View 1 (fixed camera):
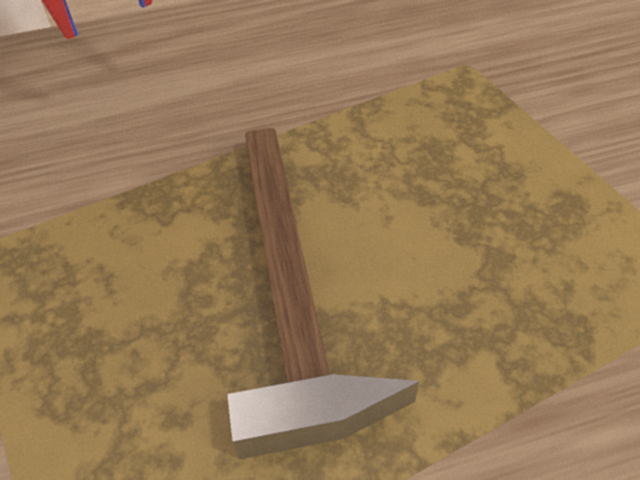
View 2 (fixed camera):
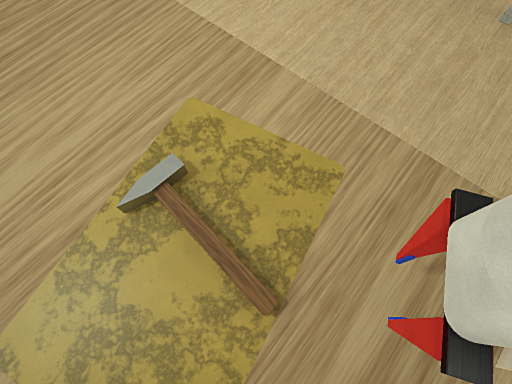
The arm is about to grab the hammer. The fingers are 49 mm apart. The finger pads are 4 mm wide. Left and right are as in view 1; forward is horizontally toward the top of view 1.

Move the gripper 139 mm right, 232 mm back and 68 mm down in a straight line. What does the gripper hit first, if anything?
The hammer
